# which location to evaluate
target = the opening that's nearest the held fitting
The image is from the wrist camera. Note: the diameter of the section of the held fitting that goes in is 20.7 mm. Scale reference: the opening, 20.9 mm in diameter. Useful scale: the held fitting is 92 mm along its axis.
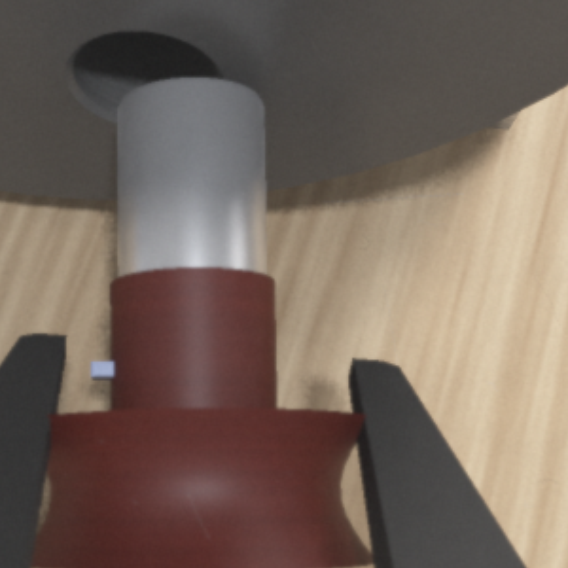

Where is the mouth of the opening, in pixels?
[145, 83]
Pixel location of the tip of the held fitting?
[190, 104]
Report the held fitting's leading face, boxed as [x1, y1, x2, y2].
[121, 77, 260, 128]
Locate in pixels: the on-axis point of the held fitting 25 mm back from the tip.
[192, 280]
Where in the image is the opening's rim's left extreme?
[71, 74]
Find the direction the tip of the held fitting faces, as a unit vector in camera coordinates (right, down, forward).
[-0.01, -1.00, 0.08]
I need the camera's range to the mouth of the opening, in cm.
15.8 cm
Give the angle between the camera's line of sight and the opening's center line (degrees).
55.0
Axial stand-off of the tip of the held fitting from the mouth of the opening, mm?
2.7 mm
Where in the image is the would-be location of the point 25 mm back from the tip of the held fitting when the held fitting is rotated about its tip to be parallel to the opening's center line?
[173, 265]
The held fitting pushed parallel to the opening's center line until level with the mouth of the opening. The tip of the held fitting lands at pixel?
[192, 88]
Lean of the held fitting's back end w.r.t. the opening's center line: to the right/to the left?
Right
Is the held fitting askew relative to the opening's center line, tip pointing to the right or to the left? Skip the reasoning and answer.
Left
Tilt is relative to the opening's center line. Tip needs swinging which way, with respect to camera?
Away from the camera.
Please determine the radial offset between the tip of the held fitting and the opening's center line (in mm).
6.7
